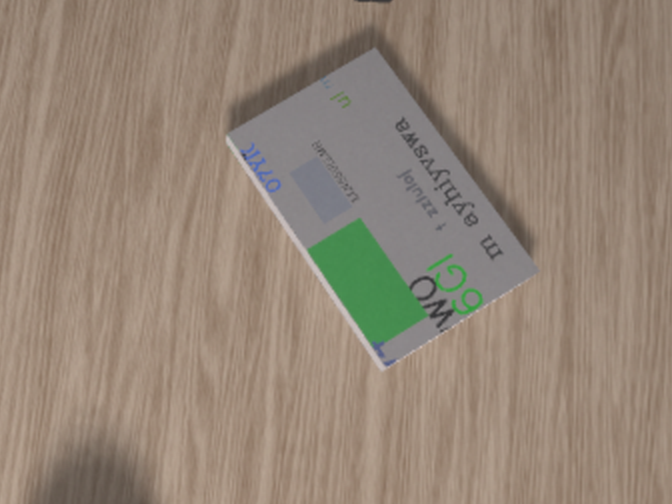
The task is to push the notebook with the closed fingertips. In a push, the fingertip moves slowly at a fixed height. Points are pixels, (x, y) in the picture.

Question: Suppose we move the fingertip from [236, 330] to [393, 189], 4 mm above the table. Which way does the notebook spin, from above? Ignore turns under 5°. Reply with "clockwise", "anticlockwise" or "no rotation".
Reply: no rotation
